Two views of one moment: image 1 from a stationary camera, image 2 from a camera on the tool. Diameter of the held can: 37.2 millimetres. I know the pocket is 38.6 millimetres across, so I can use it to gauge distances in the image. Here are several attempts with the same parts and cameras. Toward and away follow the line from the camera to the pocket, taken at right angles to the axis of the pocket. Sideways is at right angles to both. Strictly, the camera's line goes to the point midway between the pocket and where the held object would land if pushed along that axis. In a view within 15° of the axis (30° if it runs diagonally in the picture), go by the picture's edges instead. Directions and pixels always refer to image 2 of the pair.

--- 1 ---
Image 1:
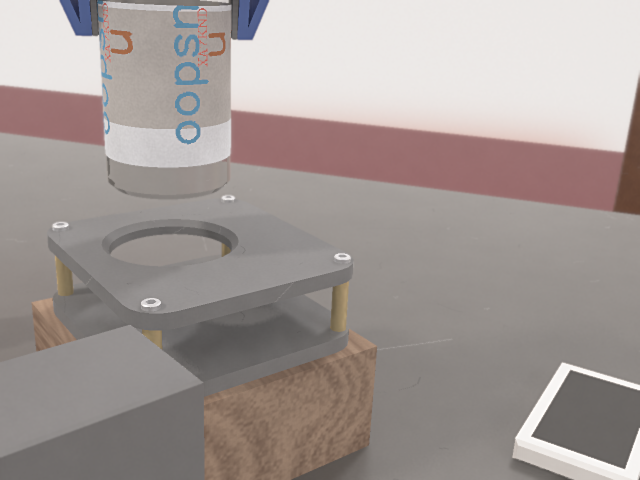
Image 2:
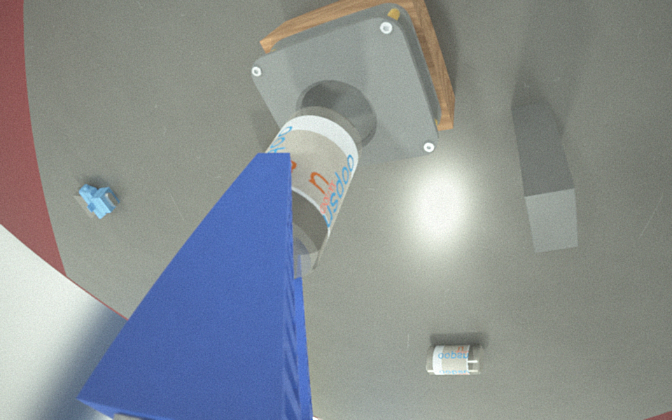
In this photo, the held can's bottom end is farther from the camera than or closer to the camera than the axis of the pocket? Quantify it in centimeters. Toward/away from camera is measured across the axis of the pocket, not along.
0.0 cm
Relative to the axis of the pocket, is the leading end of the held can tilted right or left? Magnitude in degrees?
0°
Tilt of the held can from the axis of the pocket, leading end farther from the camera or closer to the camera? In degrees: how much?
0°

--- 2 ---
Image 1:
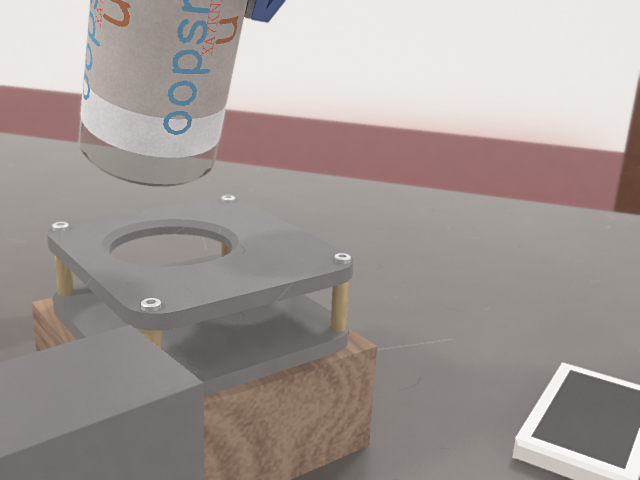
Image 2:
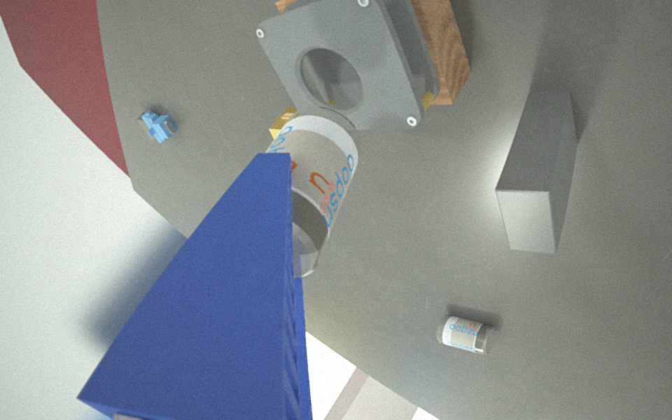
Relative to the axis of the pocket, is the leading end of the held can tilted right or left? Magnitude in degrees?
Left, 7°
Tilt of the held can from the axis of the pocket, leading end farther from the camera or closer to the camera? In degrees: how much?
Farther, 16°

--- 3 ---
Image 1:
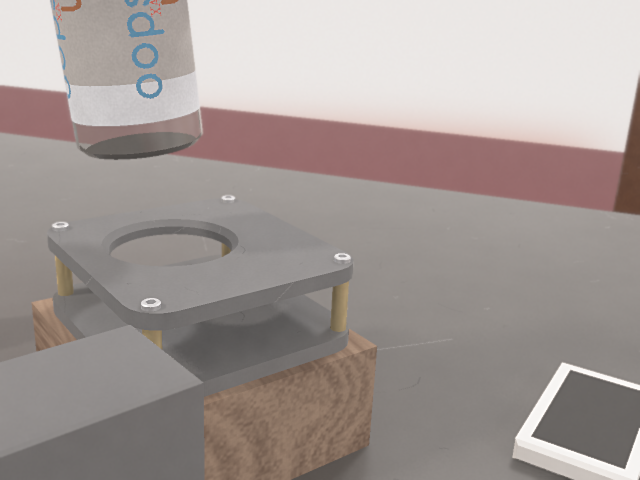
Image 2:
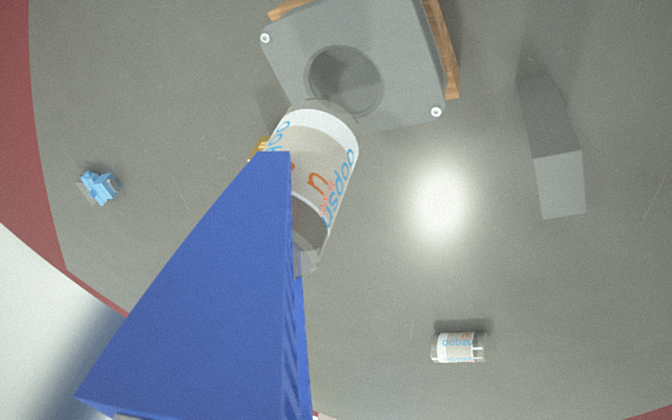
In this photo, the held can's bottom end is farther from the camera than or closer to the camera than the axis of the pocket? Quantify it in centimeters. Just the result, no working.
Farther, 0.7 cm
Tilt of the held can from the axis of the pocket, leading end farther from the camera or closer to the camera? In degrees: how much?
Closer, 6°
